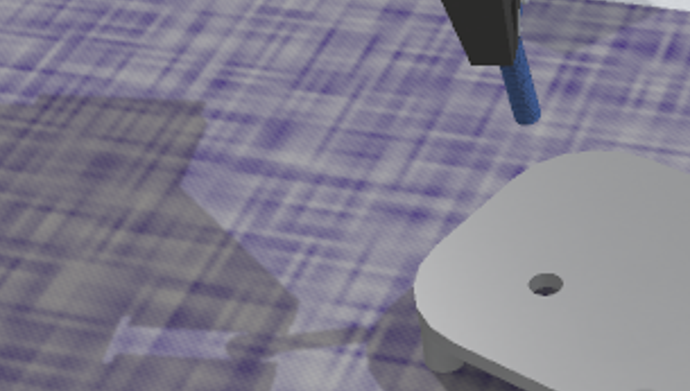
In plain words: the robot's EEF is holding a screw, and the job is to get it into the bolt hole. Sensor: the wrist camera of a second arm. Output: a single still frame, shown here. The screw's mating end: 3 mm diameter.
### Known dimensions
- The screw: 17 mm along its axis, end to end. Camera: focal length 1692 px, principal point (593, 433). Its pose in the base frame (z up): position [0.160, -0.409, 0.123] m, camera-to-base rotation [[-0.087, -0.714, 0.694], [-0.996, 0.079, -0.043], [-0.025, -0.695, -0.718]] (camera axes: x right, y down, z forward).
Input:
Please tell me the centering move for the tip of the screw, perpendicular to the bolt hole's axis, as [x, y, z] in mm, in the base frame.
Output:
[-0.8, -0.8, 0.0]
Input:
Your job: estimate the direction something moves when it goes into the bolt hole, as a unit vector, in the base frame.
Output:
[0.00, 0.00, -1.00]
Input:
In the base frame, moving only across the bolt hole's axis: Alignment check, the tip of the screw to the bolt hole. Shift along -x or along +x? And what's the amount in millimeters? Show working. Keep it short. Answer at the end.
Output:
Move right ≈ 0.8 mm, along [-0.03, -1.00, 0.00]
Move to the far side ≈ -0.8 mm, along [1.00, -0.03, 0.00]
x: 0.8 × -0.03 + -0.8 × 1.0 = -0.8 mm
So: -x, 0.8 mm
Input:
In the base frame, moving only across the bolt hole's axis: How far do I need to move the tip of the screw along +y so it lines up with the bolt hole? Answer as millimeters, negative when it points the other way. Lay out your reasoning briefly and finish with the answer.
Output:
Move right ≈ 0.8 mm, along [-0.03, -1.00, 0.00]
Move to the far side ≈ -0.8 mm, along [1.00, -0.03, 0.00]
y: 0.8 × -1.0 + -0.8 × -0.03 = -0.8 mm
So: -0.8
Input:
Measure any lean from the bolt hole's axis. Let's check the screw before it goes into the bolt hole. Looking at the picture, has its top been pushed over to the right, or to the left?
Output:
Left
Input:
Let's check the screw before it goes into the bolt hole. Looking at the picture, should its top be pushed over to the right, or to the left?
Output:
Right
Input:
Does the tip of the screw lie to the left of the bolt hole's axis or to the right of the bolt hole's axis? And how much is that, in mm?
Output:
Left, 0.8 mm
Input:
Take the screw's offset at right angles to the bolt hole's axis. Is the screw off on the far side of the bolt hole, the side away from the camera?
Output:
Yes
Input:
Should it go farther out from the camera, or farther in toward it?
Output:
Farther in toward the camera, 0.8 mm.
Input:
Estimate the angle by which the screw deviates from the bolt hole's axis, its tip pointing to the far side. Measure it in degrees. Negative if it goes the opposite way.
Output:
+10
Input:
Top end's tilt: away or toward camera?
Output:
toward
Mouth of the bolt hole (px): (545, 284)
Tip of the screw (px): (527, 115)
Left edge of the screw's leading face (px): (513, 118)
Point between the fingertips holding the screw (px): (503, 18)
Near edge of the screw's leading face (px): (528, 126)
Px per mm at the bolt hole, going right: 8.7
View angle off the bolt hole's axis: 49°
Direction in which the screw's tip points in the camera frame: [0.16, 0.54, 0.82]
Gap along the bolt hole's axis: 22.8 mm
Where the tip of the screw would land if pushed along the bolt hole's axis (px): (538, 280)
